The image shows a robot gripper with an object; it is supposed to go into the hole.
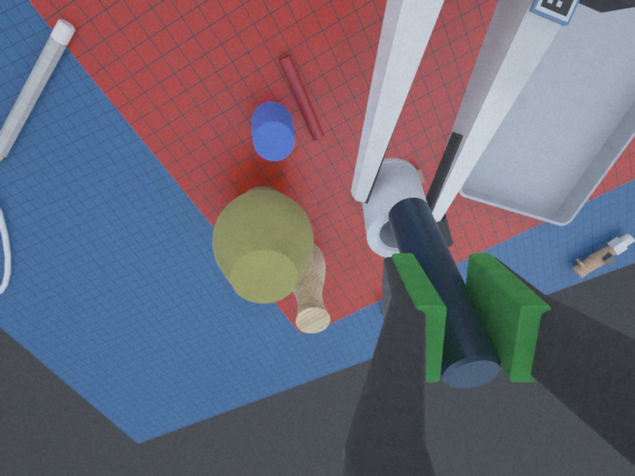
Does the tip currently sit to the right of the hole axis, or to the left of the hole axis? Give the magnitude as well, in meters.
Right, 0.005 m

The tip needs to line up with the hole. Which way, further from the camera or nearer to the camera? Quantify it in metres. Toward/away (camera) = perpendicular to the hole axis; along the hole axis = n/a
Further, 0.014 m

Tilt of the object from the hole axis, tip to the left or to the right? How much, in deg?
Left, 5°

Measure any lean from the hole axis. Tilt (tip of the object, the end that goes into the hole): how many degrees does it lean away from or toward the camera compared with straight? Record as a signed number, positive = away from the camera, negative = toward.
-2°

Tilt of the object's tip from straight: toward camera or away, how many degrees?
Toward, 2°

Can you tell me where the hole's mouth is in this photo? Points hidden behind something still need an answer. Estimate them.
[400, 235]

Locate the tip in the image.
[408, 212]

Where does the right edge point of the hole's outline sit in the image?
[421, 230]

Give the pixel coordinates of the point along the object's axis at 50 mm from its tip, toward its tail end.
[446, 306]

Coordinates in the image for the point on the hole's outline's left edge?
[380, 239]

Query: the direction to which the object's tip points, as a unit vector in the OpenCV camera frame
[-0.10, -0.67, 0.73]

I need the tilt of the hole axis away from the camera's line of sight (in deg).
43°

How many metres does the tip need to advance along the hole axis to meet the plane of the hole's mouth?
0.003 m

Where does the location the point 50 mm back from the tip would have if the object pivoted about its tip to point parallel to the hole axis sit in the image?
[431, 307]
